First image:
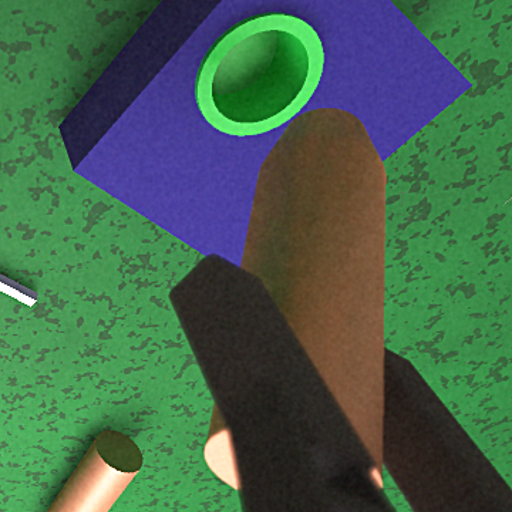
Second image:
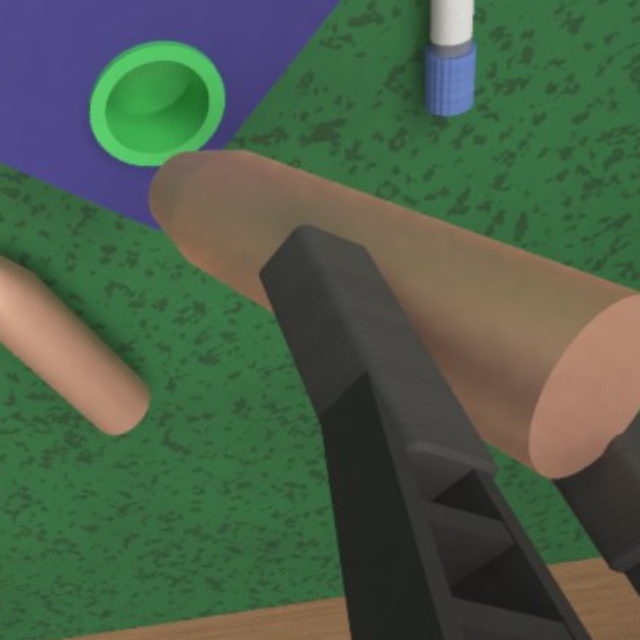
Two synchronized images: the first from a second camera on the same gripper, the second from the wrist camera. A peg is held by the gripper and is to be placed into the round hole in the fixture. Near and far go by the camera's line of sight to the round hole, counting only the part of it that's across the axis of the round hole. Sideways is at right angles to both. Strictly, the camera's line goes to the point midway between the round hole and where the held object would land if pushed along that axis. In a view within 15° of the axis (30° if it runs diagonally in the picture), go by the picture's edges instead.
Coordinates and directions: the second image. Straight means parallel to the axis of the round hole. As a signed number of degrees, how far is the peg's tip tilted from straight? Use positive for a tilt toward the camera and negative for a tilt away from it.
-6°

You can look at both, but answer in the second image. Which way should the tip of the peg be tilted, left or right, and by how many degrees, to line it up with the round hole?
Right, 27 degrees
